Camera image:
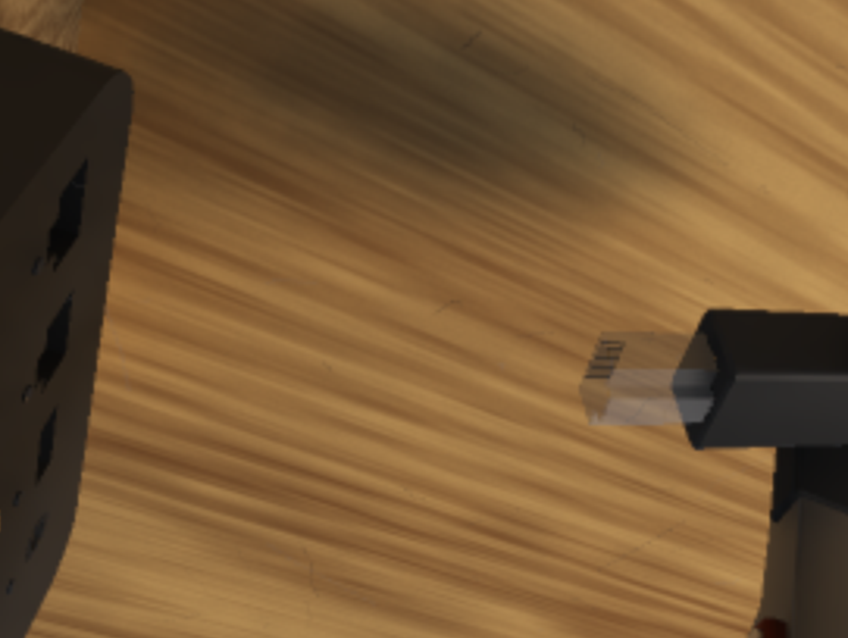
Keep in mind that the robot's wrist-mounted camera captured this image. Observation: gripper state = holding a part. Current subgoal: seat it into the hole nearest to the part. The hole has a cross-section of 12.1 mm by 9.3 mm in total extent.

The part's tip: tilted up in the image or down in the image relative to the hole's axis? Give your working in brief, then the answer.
Tip at [594, 378]
30 mm back along its center line: [792, 379]
If it were straight, that would be at [797, 438]
The difference has a component of 55.5 px up in the image
At about 6.91 px/mm, that's 55.5 / 6.91 = 8.0 mm
Its back end leans asin(8.0 / 30) = 15° that way, so its tip points down in the image
=> down
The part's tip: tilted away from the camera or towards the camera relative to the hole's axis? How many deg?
towards, 10°
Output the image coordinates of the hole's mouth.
[70, 215]
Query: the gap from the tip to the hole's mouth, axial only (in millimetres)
60.1 mm
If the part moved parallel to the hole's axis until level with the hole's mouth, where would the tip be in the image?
[65, 222]
